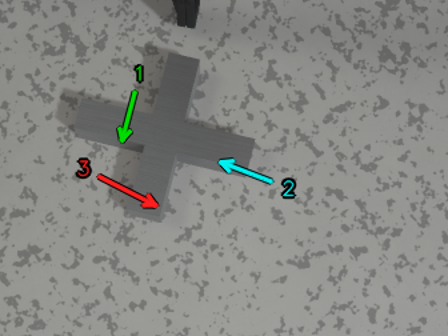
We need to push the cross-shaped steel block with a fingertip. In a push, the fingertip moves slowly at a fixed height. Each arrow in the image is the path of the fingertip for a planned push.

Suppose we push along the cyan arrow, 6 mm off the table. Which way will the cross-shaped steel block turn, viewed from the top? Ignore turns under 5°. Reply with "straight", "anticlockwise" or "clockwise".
straight

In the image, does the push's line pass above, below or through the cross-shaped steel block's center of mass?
Through it

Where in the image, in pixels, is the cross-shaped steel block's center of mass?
(165, 138)

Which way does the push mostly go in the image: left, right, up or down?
left

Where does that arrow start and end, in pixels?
From (271, 181) to (221, 162)
